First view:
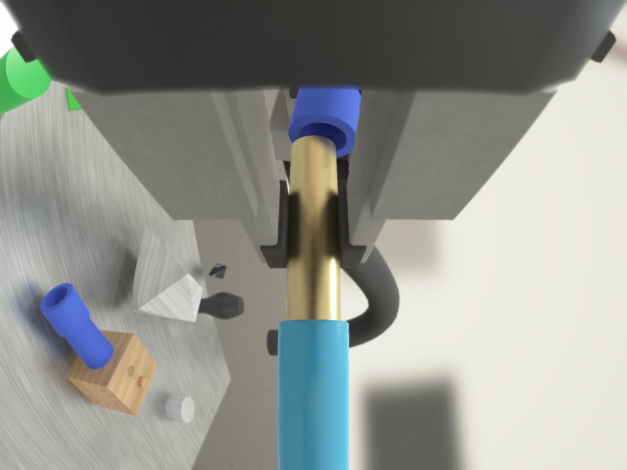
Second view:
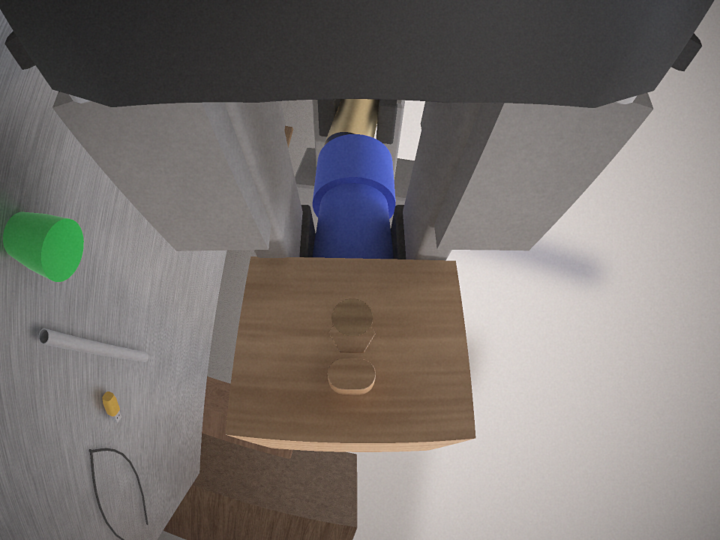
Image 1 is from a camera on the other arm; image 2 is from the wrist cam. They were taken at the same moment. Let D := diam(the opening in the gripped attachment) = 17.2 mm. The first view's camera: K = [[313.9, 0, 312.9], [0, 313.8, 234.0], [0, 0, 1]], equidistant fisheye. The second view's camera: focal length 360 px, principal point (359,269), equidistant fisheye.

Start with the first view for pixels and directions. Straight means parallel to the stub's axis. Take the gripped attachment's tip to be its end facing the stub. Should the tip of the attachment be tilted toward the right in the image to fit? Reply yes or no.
yes

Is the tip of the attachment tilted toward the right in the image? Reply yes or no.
no

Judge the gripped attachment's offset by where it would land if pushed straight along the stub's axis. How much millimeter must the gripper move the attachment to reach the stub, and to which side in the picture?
3.3 mm to the left

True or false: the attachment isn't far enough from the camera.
True
